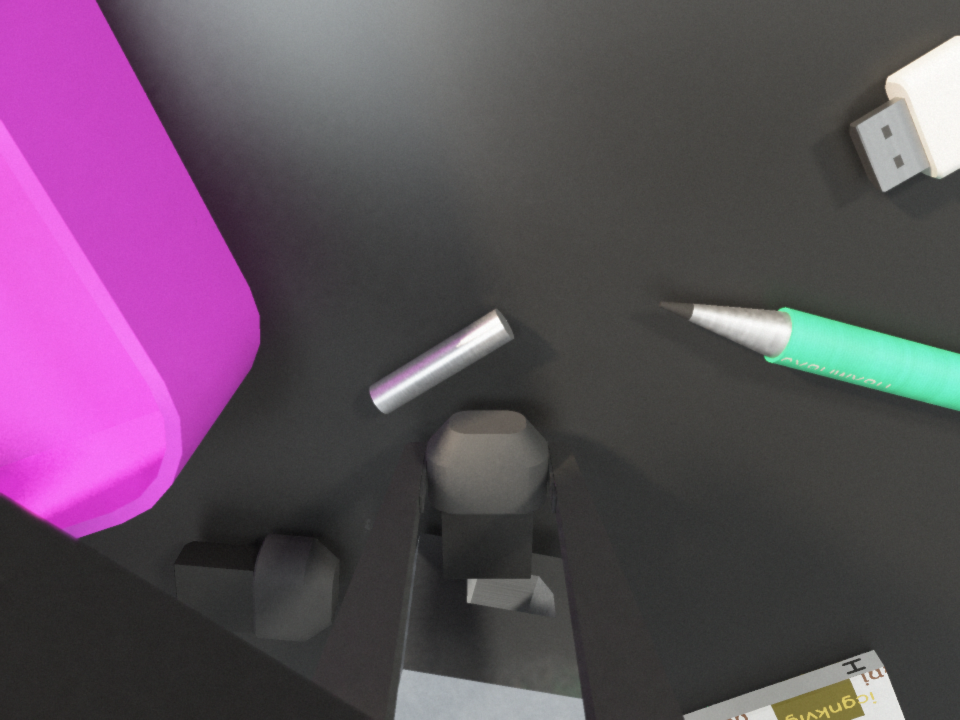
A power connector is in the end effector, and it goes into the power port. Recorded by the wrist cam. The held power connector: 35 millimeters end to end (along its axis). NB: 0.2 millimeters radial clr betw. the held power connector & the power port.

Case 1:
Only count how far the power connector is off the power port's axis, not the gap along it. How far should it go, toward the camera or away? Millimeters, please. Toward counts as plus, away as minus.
+3.9 mm

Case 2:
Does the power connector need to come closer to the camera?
Yes.

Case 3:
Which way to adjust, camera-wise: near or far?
Near.

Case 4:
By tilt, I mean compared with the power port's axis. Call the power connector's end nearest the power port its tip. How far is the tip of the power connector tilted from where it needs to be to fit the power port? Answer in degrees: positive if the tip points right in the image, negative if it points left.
+13°

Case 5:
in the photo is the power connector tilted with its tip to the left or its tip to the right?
right

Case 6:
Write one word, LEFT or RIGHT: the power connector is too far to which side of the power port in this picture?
LEFT
